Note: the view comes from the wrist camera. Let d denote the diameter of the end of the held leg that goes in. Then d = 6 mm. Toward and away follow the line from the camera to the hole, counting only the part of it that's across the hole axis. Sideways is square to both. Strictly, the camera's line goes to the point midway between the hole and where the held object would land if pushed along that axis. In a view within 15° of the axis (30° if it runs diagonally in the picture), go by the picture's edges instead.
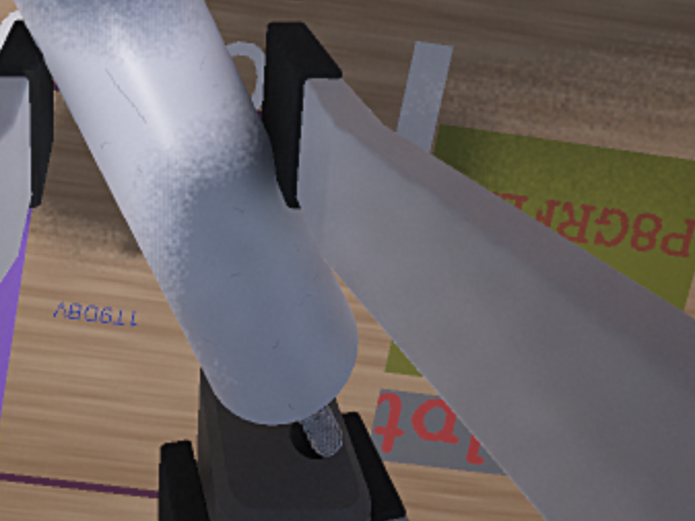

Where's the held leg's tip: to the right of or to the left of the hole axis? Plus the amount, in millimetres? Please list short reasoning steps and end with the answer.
Leading end at (326, 439), hole at (310, 438)
Gap along the axis ≈ 2.1 mm
Pushed straight in, it lands at (326, 448)
Its miss has a component of 17.1 px to the right
Scale that way ≈ 6.07 px/mm
Offset = 17.1 / 6.07 = 2.8 mm
Final answer: 2.8 mm right
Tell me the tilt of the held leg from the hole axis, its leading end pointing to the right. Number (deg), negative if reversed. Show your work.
Leading end at (326, 439)
50 mm back along its center line: (219, 221)
If it were straight, that would be at (349, 190)
The difference has a component of 124.6 px to the left
At about 6.42 px/mm, that's 124.6 / 6.42 = 19.4 mm
Its tail end leans asin(19.4 / 50) = 23° that way, so its leading end points to the right
Final answer: 23
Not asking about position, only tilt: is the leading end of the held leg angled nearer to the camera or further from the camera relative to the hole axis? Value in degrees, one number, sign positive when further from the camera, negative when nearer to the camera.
11
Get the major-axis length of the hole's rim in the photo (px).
47
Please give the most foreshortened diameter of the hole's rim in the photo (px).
35
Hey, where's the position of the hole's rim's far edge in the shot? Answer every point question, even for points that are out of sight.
(312, 420)
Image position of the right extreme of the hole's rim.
(331, 446)
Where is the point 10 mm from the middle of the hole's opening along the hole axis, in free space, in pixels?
(314, 393)
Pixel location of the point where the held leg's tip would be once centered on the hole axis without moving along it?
(311, 429)
